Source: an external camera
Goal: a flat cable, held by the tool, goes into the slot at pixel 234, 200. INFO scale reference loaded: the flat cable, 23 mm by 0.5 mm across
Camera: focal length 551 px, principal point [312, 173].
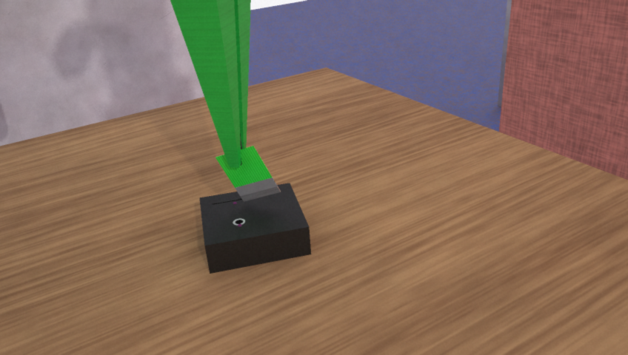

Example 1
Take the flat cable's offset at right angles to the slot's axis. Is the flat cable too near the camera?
Yes

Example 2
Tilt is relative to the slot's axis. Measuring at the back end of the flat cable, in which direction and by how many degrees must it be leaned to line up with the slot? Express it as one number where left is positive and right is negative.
-22°

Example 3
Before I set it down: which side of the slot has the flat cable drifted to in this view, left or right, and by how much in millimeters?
Right, 15 millimeters

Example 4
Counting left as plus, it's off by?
-15 mm

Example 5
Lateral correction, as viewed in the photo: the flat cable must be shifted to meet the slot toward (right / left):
Left

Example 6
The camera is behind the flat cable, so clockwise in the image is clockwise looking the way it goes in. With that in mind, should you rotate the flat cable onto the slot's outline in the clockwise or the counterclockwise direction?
Rotate it in the counterclockwise direction.

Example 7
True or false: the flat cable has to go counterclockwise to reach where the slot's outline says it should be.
True.

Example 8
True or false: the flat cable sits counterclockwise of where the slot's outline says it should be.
False.
